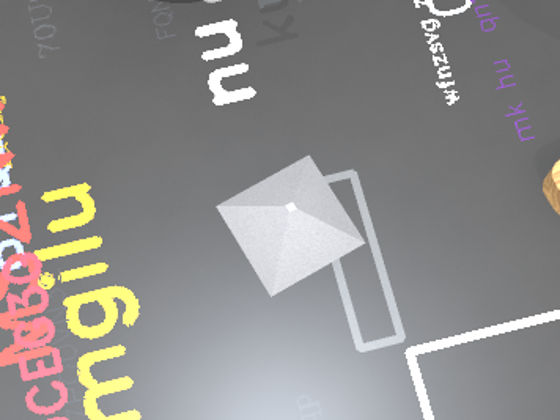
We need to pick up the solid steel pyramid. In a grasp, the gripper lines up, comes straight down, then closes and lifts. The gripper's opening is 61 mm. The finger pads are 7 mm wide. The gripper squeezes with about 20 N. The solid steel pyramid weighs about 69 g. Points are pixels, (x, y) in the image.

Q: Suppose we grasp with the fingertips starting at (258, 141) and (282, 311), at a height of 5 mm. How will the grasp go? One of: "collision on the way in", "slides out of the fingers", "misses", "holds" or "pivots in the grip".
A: slides out of the fingers
